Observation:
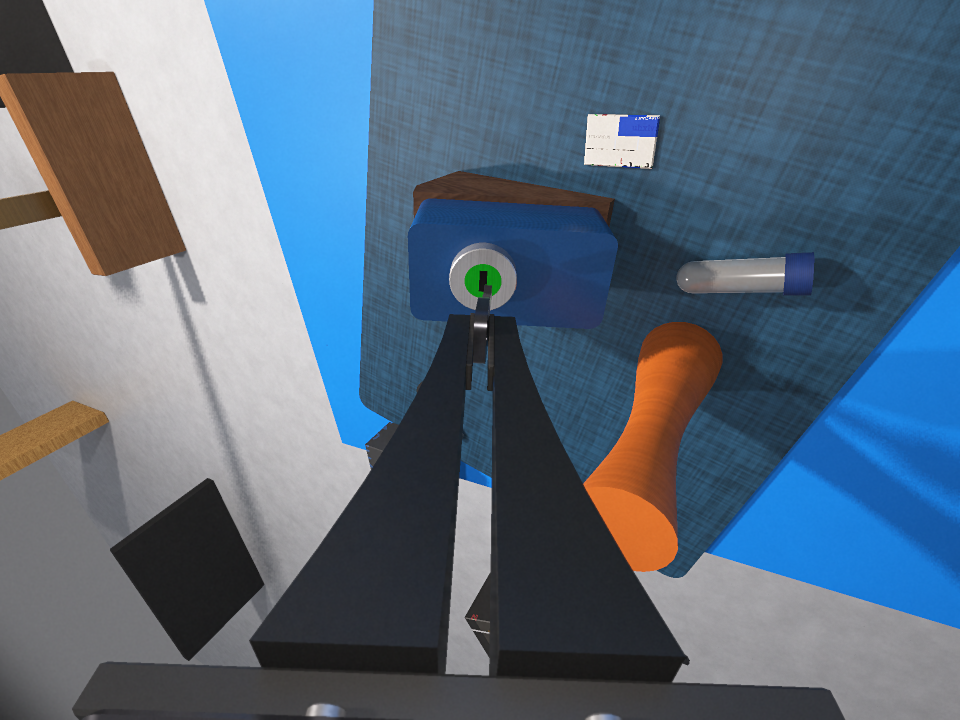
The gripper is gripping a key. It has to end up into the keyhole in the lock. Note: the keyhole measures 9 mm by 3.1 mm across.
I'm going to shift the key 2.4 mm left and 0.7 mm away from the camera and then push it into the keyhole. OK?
Not yet. Tilt the key's tail end 3° right and 3° away from the camera, pivoting on its tip. Then make that move, and guide it straight in.
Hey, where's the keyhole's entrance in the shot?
[483, 281]
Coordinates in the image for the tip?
[488, 287]
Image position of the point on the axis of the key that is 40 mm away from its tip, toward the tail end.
[480, 336]
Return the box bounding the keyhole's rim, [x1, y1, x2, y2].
[478, 270, 487, 291]
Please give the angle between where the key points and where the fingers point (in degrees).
5°
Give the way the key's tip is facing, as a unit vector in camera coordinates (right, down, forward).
[0.07, -0.50, 0.87]
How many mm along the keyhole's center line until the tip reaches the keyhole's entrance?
7.4 mm
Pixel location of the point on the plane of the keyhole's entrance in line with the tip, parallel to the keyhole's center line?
[489, 279]
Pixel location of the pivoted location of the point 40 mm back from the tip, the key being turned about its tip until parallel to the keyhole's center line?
[487, 343]
